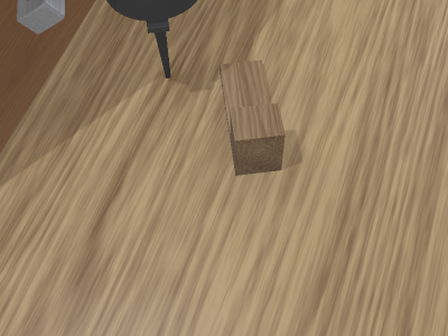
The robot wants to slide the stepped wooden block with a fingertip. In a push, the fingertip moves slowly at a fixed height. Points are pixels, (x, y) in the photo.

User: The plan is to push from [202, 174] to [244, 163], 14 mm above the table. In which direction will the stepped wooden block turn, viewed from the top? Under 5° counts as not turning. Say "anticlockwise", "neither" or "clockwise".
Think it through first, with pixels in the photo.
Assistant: In the photo, it goes mostly right.
The center of mass is at [253, 127].
The push's line passes below the center of mass.
Pushing right, below the center of mass, turns it counterclockwise.
Answer: anticlockwise
